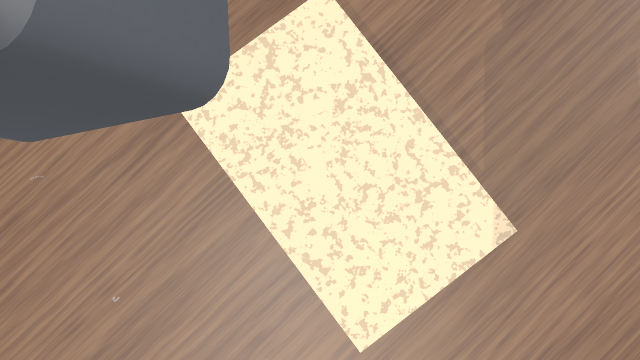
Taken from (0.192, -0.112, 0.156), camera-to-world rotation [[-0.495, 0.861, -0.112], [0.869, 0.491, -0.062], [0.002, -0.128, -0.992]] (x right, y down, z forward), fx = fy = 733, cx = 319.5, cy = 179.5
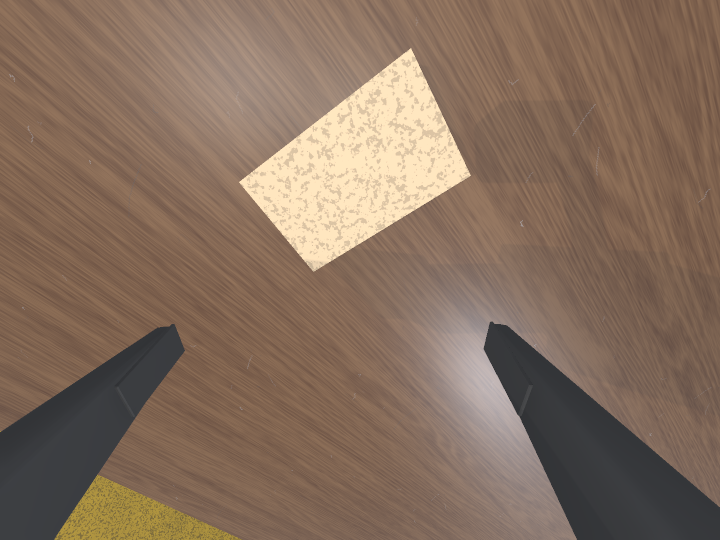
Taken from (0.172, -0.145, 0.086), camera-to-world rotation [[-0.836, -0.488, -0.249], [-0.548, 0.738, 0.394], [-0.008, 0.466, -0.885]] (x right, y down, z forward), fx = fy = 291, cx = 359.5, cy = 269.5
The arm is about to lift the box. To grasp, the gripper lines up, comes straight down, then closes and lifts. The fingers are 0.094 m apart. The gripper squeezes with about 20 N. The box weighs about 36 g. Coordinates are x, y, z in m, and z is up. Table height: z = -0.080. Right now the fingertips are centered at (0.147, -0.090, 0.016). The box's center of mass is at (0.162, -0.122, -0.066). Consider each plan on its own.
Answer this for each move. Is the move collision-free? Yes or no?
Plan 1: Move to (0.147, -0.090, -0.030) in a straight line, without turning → Yes
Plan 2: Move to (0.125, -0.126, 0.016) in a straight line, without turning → Yes
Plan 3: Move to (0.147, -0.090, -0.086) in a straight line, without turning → No
